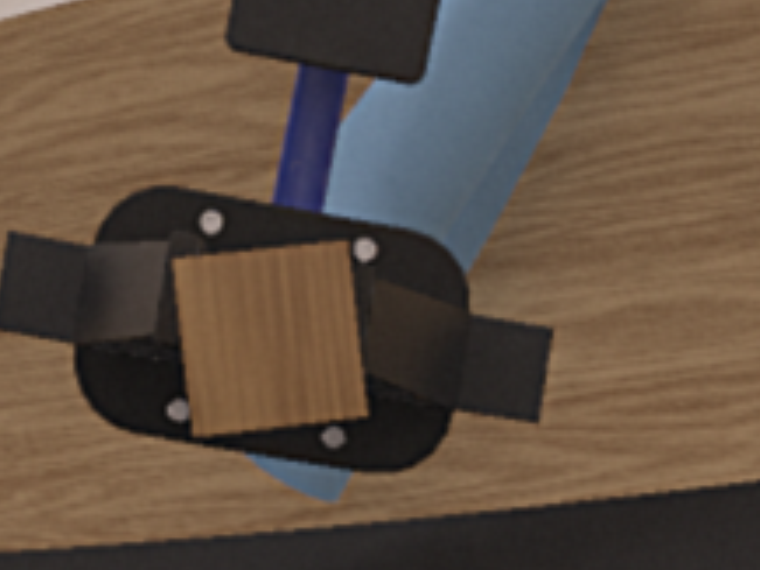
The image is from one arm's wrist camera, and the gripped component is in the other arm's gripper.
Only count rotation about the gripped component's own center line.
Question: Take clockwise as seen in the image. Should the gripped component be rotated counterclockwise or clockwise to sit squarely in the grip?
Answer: clockwise
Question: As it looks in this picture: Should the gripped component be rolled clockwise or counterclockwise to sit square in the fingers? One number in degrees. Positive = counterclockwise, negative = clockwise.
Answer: -16
